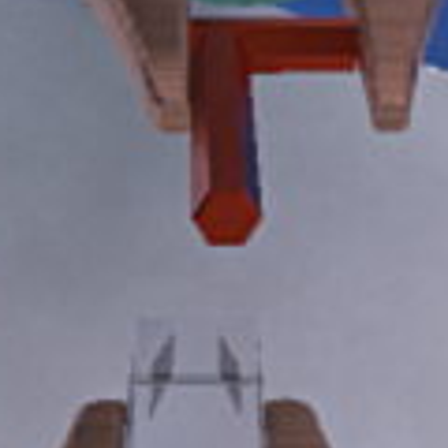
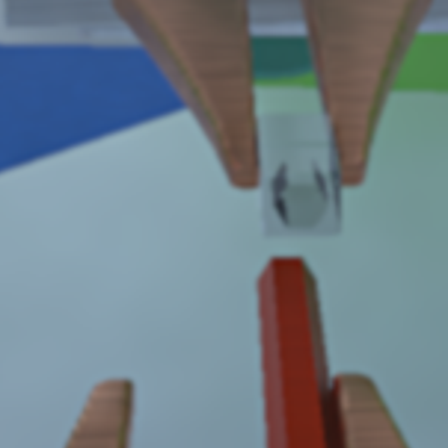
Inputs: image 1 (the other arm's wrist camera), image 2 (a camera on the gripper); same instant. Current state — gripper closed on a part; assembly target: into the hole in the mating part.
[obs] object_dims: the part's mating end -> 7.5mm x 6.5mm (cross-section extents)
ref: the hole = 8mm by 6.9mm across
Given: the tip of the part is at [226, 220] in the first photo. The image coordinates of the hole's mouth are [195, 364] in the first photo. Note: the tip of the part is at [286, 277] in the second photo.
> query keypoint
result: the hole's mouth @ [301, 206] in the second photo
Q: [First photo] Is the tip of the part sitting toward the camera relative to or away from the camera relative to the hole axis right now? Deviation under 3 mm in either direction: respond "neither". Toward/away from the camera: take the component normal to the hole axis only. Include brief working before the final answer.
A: The first photo: tip at [226, 220], hole at [195, 364]
The second photo: tip at [286, 277], hole at [301, 206]
Let g be the gap along the axis, d the offset away from the first photo's camera, and s the offset to the right in the first photo
s ≈ 3.4 mm
In the first photo it looks 14.7 mm out along the axis: 0.52 g - 0.86 d + 0.02 s = 14.7
In the second photo it looks 8.6 mm out along the axis: 0.43 g + 0.89 d - 0.12 s = 8.6
Solving: g = 24.9 mm, d = -1.9 mm
Answer: neither

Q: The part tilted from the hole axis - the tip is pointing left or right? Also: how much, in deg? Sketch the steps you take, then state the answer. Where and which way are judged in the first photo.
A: Tip at [226, 220]
50 mm back along its center line: [219, 46]
If it were straight, that would be at [219, 46]
The difference has a component of 0.0 px right
At about 7.74 px/mm, that's 0.0 / 7.74 = 0.0 mm
Its tail end leans asin(0.0 / 50) = 0° that way
Answer: 0°

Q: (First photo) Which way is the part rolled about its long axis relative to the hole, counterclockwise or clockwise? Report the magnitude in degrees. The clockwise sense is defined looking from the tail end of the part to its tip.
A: 0°
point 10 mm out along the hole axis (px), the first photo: [195, 309]
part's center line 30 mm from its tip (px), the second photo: [299, 411]
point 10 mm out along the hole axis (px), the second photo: [305, 237]
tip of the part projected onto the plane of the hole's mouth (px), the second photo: [278, 193]
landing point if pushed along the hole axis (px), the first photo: [232, 344]
